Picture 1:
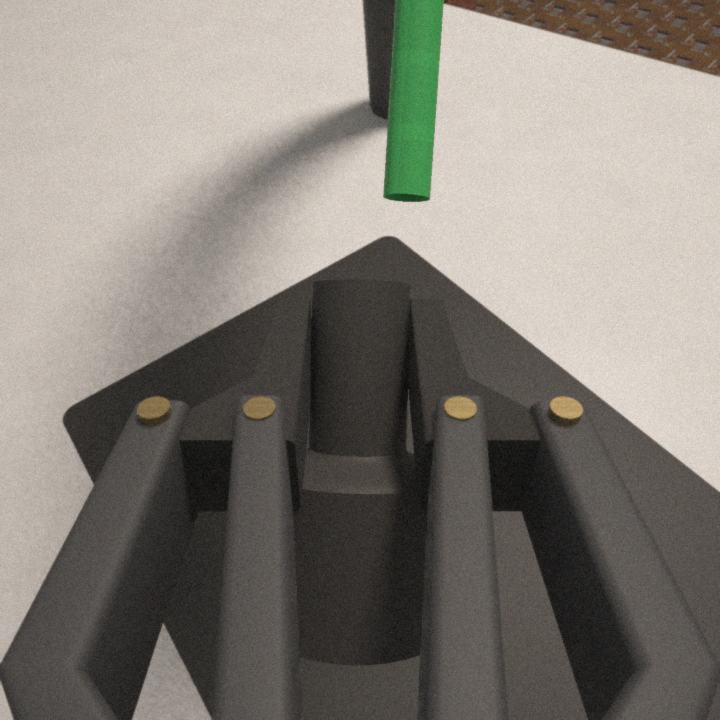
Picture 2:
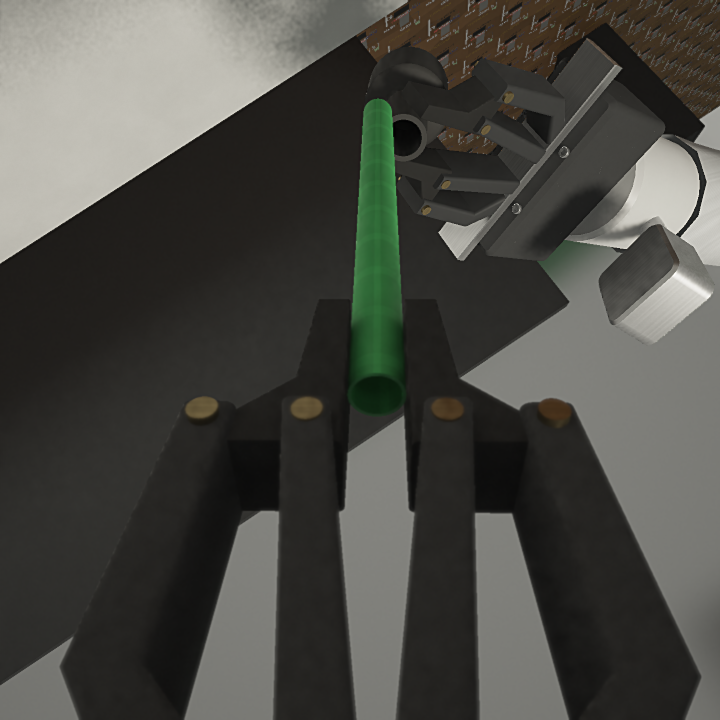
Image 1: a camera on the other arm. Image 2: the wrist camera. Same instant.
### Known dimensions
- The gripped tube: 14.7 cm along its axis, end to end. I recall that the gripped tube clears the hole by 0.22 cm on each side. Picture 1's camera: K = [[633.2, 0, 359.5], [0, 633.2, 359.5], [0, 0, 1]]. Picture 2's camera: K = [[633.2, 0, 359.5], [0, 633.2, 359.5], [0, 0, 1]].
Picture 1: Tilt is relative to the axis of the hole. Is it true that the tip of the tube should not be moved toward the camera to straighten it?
No

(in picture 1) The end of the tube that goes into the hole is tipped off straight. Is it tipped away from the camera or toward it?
away

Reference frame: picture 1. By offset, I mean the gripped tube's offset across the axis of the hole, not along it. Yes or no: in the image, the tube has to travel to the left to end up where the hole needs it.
Yes

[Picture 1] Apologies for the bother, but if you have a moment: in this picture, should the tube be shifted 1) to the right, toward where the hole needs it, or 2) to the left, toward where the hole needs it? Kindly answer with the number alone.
2

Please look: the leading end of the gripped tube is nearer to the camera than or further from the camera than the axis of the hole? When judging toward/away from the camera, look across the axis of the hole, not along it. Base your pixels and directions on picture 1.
further

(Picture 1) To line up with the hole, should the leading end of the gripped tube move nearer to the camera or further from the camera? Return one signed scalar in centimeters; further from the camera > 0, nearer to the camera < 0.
-1.6
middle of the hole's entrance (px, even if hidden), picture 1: (361, 284)
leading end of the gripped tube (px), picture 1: (406, 197)
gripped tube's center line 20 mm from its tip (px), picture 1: (413, 101)
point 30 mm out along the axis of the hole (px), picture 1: (365, 123)
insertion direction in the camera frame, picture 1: [-0.02, 1.00, 0.03]
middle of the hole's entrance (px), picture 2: (403, 138)
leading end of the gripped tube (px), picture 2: (377, 113)
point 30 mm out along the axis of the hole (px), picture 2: (400, 168)
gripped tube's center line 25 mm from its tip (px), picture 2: (377, 138)
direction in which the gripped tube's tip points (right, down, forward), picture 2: [0.02, -0.63, 0.78]
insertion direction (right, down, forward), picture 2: [0.09, -0.63, 0.77]
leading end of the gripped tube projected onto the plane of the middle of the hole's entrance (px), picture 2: (381, 95)
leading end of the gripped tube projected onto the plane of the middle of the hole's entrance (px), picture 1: (404, 292)

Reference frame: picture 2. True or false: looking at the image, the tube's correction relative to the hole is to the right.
True

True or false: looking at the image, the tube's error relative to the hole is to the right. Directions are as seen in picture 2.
False
